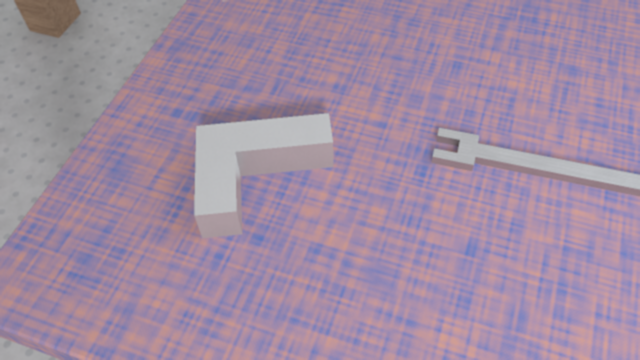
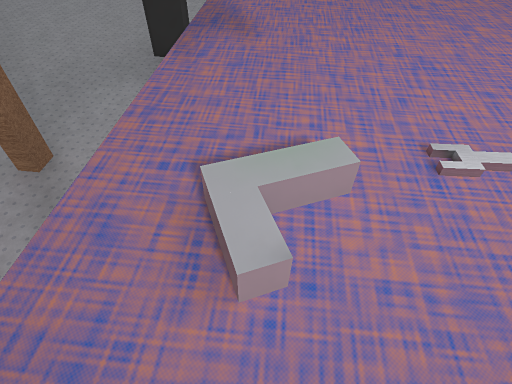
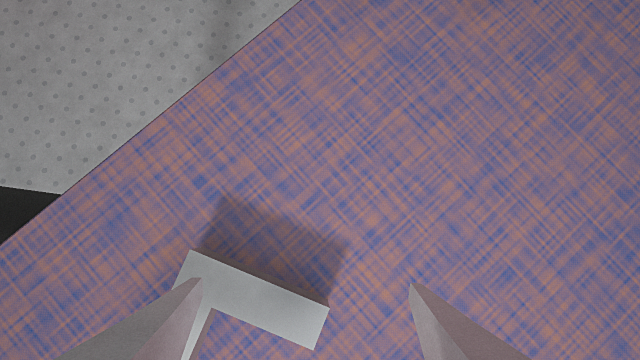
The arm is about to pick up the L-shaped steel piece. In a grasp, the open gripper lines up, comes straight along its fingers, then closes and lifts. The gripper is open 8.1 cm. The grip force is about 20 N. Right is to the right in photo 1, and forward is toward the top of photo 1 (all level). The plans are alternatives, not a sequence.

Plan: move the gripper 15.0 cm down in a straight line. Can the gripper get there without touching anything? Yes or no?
No

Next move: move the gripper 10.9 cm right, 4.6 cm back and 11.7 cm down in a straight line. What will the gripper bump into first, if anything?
Nothing

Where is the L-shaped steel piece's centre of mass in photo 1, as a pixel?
(250, 162)

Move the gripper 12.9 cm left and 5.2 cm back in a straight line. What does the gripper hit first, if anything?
Nothing

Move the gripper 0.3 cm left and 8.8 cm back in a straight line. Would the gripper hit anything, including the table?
No.
